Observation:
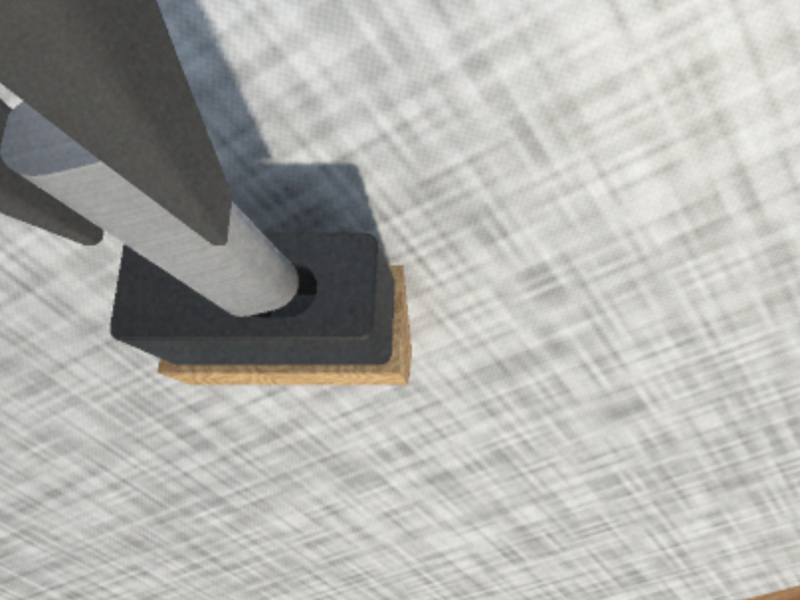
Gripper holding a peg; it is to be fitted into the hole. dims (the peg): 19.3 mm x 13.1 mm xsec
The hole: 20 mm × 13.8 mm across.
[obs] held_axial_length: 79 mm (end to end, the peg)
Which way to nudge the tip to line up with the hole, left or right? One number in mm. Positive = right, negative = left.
3.1

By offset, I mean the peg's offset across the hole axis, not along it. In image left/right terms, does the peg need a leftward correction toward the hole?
No

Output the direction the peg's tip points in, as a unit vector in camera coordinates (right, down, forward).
[0.04, 0.32, 0.95]

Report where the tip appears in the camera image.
(258, 286)

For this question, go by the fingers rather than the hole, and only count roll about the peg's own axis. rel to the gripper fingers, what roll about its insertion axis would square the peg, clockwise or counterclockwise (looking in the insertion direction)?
clockwise

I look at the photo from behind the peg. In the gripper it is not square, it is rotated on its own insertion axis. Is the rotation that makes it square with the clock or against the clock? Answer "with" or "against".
with

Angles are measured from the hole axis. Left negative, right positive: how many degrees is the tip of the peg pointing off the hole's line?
2°

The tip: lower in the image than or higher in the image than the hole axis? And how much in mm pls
0.3 mm lower

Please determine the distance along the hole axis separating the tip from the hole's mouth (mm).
4.0

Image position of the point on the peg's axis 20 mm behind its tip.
(227, 260)

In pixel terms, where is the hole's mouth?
(276, 289)

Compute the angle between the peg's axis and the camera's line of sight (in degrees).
25

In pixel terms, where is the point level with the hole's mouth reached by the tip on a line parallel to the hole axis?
(263, 291)

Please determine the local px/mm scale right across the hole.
4.1

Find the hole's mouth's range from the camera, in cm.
18.9 cm

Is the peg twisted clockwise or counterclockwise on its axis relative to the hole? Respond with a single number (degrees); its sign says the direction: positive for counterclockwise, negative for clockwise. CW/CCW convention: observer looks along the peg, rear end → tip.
14

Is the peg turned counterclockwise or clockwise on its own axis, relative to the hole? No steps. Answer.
Counterclockwise

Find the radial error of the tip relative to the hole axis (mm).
3.1
